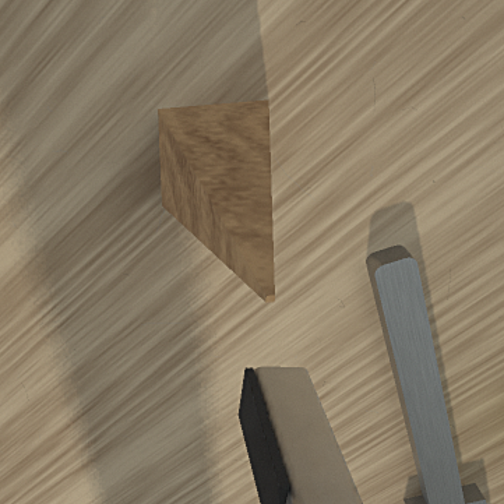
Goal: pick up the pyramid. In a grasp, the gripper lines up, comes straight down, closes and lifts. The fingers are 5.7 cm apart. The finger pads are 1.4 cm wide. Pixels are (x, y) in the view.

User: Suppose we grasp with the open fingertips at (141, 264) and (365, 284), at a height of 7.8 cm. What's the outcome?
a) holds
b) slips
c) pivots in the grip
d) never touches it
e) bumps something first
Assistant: a
